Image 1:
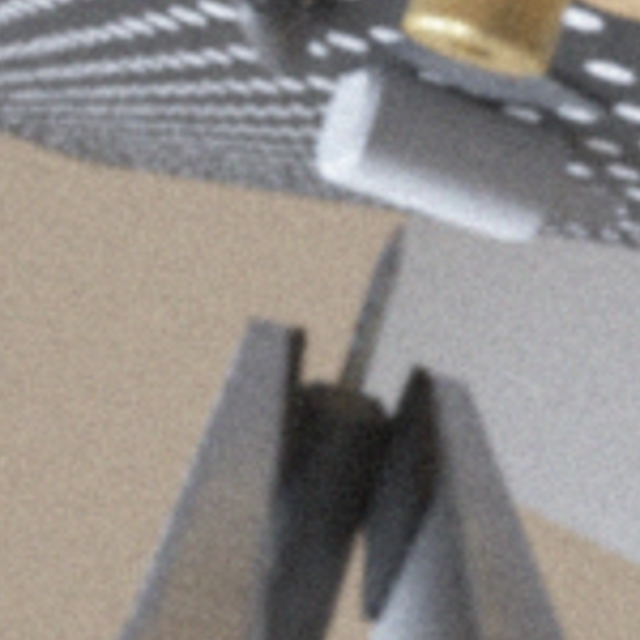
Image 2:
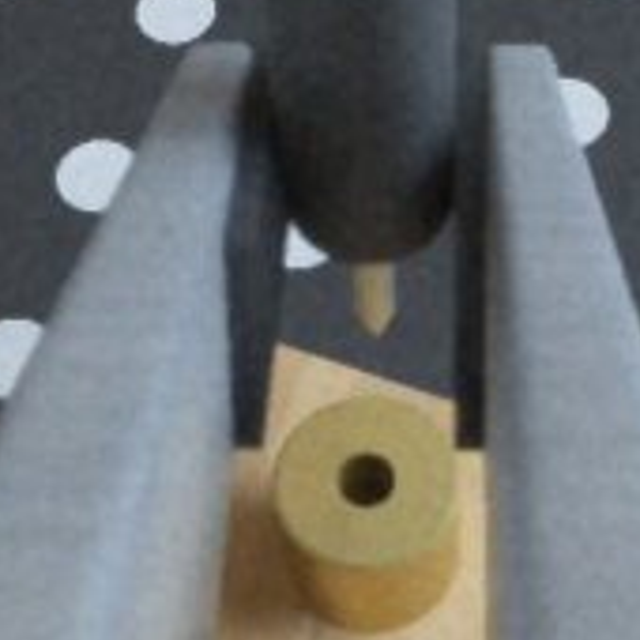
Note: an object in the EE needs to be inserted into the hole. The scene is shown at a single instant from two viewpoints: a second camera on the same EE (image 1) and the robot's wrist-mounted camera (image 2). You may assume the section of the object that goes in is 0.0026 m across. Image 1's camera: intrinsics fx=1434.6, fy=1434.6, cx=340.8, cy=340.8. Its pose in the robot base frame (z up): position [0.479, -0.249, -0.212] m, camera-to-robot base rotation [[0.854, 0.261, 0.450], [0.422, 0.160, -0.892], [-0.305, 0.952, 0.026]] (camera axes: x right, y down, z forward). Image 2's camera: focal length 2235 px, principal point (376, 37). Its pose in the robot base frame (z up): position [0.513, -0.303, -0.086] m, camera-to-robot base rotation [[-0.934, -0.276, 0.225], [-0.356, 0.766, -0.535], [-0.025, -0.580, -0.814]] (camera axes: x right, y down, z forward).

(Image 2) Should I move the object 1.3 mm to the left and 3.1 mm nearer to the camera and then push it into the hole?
Yes. It's already straight, so go ahead.
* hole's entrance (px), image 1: (474, 50)
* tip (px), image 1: (402, 221)
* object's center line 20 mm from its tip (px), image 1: (337, 423)
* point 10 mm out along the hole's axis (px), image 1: (440, 155)
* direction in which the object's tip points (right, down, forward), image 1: [0.30, -0.95, -0.03]
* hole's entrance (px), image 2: (366, 480)
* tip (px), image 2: (376, 333)
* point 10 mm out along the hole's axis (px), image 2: (362, 419)
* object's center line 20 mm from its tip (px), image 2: (368, 178)
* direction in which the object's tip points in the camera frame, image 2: [0.02, 0.58, 0.81]
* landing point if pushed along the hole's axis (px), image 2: (382, 439)
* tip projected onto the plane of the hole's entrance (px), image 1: (456, 51)

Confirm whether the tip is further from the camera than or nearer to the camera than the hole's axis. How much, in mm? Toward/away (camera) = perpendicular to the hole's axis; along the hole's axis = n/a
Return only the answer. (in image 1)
3.0 mm further

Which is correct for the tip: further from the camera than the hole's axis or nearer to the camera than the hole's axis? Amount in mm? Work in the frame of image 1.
3.0 mm further
